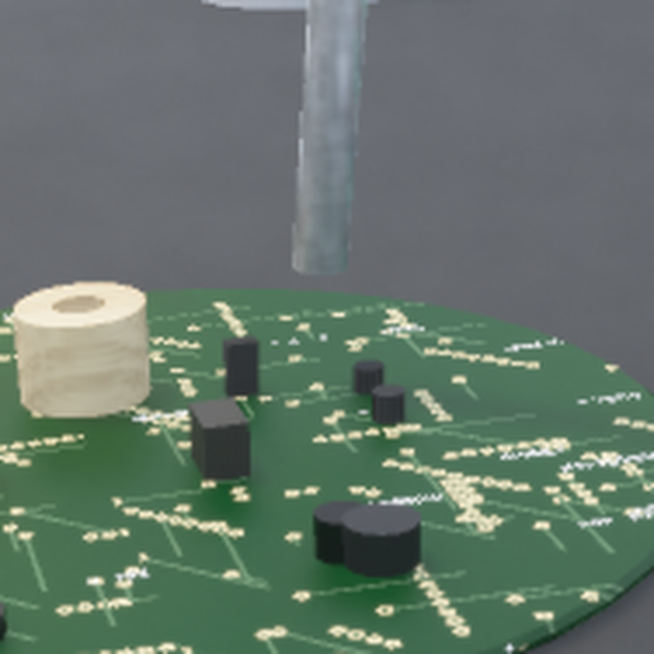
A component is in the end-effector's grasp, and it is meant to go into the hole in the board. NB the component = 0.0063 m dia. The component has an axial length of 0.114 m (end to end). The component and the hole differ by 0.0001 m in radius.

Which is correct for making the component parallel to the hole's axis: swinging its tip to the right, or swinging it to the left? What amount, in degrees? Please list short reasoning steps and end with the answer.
Tip at (319, 266)
20 mm back along its center line: (331, 93)
If it were straight, that would be at (316, 94)
The difference has a component of 14.7 px to the right
At about 9.21 px/mm, that's 14.7 / 9.21 = 1.6 mm
Its tail end leans asin(1.6 / 20) = 5° that way, so its tip points to the left
So: 5° right
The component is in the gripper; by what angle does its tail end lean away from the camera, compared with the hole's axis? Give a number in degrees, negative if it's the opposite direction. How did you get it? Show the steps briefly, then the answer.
If it were straight, the component would be seen about 72° from end-on
It's seen about 72° from end-on
Its tail end leans 72 - 72 = 0°
So: 0
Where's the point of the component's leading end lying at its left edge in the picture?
(292, 266)
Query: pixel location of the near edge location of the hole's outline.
(77, 313)
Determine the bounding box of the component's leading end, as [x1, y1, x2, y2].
[292, 258, 347, 275]
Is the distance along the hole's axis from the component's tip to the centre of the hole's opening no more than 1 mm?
No
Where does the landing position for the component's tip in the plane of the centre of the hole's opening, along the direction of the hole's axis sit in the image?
(320, 291)
